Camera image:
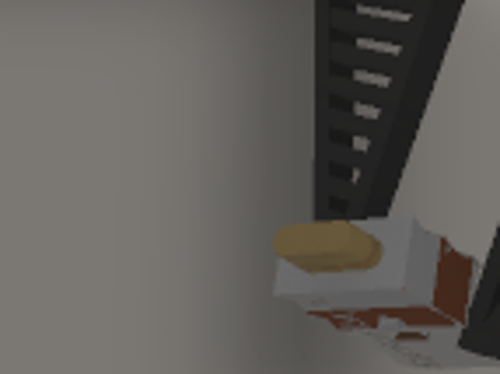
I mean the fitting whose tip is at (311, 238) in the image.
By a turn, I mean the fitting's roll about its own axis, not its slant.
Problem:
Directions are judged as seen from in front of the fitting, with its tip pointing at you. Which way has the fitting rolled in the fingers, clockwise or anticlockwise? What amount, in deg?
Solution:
anticlockwise, 19°
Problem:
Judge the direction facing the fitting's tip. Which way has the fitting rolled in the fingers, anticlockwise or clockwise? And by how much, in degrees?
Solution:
anticlockwise, 19°
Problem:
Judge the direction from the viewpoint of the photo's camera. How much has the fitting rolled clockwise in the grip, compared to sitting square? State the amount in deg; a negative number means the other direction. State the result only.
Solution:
-19
